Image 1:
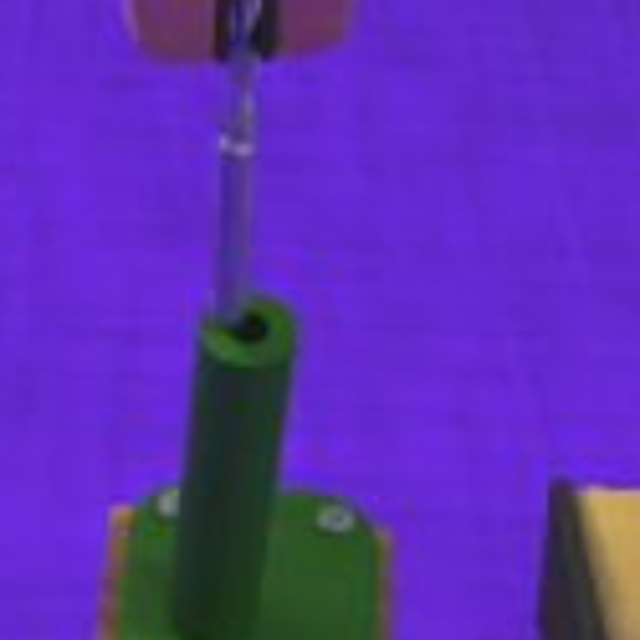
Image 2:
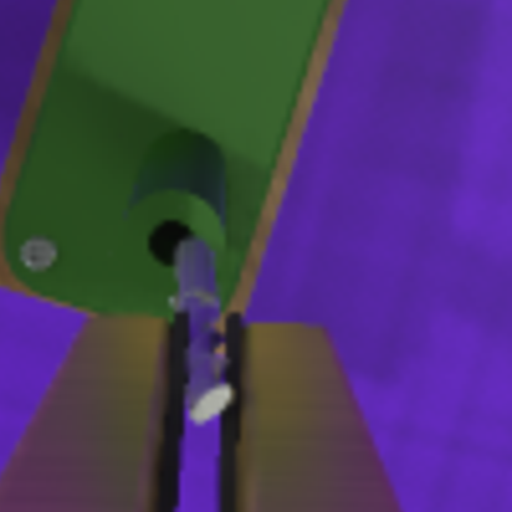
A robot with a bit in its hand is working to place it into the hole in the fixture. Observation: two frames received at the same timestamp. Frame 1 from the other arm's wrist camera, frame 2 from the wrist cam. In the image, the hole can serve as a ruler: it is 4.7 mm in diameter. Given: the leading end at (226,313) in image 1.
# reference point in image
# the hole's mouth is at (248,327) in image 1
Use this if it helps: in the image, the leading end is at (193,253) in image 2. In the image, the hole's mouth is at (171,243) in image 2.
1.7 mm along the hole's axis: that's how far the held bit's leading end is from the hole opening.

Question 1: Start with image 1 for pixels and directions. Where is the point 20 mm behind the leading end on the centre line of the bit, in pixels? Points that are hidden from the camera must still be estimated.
(234,174)

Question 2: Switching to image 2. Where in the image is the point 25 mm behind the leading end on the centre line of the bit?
(200,309)

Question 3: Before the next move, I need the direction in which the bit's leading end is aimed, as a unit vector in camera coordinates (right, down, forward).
[-0.08, -0.07, 0.99]

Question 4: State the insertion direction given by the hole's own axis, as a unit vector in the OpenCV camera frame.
[-0.04, -0.06, 1.00]

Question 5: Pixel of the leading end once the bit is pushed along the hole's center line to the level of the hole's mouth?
(194,250)

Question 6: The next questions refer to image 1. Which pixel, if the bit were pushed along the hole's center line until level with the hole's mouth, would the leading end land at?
(225,325)

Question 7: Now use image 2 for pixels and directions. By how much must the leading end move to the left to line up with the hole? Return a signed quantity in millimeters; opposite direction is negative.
2.2
